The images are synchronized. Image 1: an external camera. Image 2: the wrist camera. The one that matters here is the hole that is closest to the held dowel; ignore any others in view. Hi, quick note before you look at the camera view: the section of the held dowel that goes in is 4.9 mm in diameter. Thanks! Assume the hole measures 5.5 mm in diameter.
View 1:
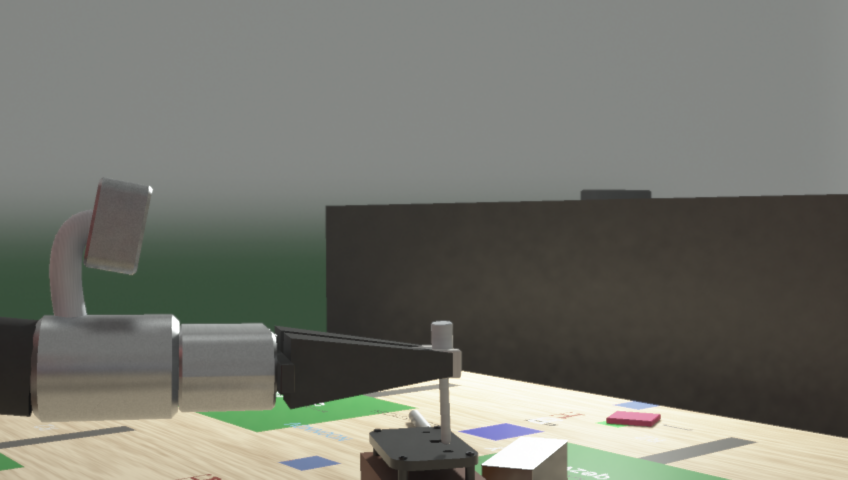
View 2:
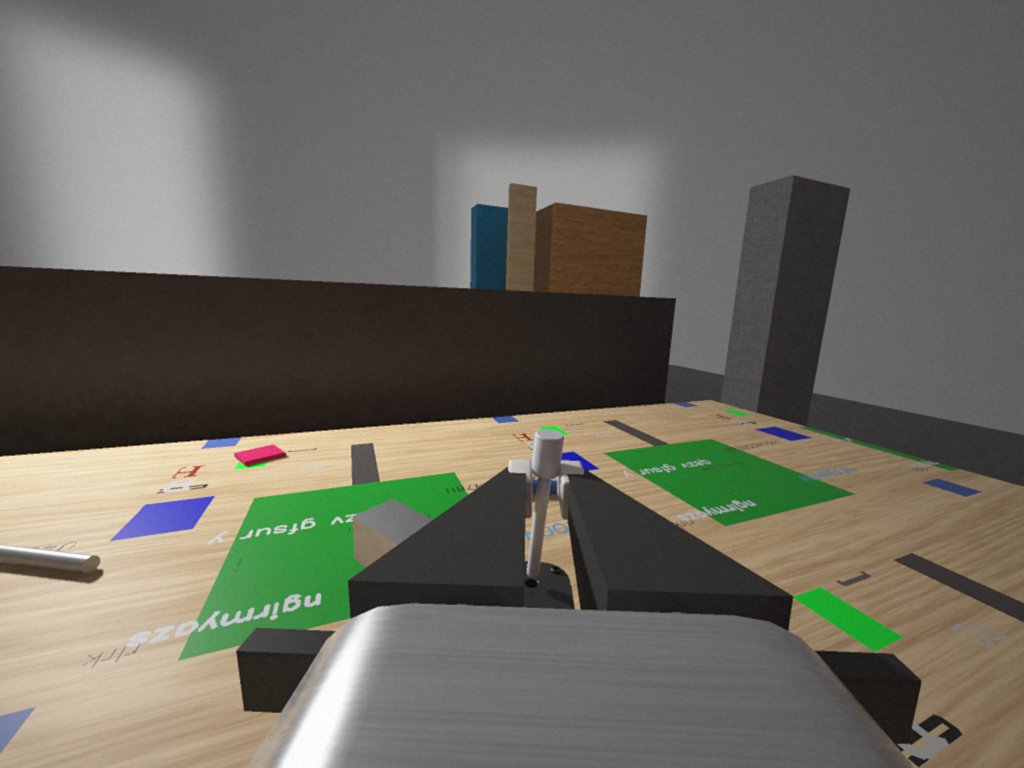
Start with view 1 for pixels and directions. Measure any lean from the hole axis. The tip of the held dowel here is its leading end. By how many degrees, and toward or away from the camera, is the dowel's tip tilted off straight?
4 degrees, away from the camera.

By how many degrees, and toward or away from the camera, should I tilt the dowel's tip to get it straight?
4 degrees, toward the camera.
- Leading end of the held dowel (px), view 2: x=532, y=576
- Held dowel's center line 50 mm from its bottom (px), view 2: x=546, y=462
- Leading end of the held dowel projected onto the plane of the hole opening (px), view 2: x=532, y=584
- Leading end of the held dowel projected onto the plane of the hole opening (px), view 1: x=446, y=451
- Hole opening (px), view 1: x=448, y=451
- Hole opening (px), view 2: x=531, y=583
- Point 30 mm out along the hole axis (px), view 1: x=447, y=391
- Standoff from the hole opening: 3 mm

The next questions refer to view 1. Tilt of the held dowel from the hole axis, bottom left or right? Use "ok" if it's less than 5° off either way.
ok

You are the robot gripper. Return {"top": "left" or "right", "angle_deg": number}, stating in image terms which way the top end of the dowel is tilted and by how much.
{"top": "left", "angle_deg": 2}
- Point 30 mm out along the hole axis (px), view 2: x=534, y=515
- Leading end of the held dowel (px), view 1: x=446, y=444
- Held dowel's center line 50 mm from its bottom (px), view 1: x=442, y=345

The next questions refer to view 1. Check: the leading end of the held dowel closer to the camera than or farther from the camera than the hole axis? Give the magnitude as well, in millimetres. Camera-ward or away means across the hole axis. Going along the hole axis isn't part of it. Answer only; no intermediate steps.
0 mm
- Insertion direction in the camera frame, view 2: [-0.03, 0.98, 0.20]
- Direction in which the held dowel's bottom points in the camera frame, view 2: [-0.09, 0.97, 0.25]
